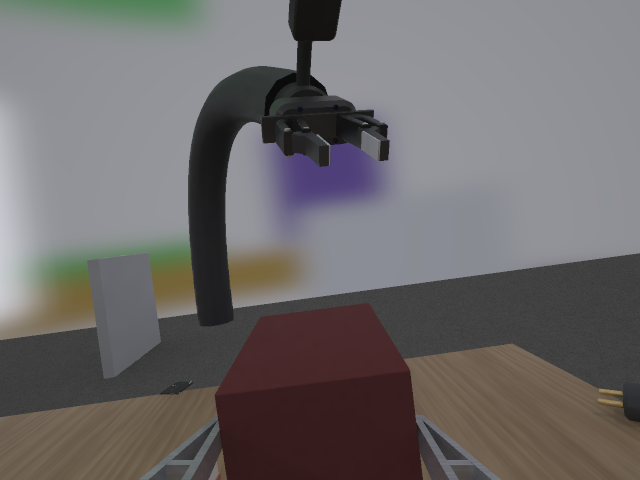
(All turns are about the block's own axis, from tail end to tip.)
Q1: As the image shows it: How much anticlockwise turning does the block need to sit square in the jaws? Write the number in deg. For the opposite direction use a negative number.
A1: -7

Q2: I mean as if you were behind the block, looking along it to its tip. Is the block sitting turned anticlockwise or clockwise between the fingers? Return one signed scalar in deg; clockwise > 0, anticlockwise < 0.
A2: -7
